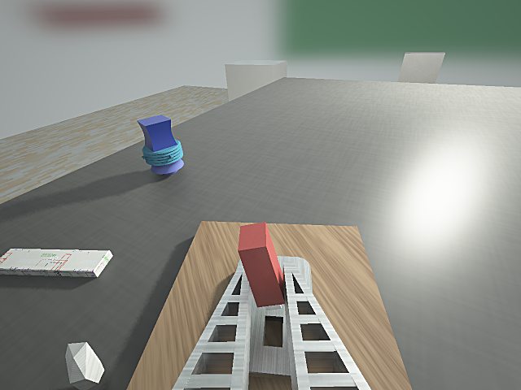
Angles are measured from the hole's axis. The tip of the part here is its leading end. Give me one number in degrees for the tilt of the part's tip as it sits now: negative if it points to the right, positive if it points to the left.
-10°
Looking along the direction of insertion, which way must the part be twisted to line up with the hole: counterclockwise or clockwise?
clockwise
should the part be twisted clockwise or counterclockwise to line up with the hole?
clockwise
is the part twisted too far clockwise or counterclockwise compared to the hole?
counterclockwise
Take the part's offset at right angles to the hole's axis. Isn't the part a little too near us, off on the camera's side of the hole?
No
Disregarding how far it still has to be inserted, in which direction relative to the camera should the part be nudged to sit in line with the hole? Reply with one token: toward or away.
toward
